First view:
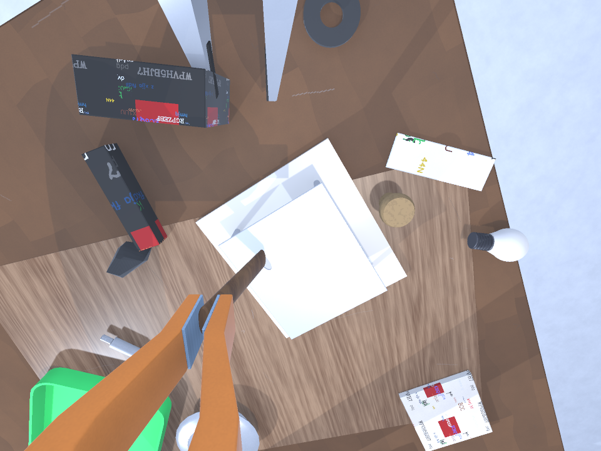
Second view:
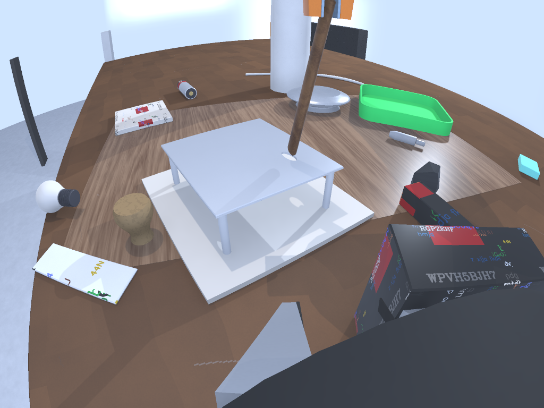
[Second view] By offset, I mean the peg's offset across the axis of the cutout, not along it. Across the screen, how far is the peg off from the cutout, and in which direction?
1.7 mm to the right

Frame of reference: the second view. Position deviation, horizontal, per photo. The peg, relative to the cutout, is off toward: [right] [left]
Right

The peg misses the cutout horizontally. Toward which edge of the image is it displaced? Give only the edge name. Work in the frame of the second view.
right

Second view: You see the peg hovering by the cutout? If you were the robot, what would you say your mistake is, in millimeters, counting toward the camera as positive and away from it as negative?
+7.2 mm

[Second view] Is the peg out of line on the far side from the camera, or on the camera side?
On the camera side, 7.2 mm.

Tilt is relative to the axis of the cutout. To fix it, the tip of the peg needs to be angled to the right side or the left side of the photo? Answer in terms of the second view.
It needs to be angled to the right side.

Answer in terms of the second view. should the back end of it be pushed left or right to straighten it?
left

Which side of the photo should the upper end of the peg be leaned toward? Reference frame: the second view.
The left.

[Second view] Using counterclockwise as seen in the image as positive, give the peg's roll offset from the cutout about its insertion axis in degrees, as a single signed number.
-32

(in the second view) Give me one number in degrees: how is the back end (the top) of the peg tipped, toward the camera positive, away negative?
+8°
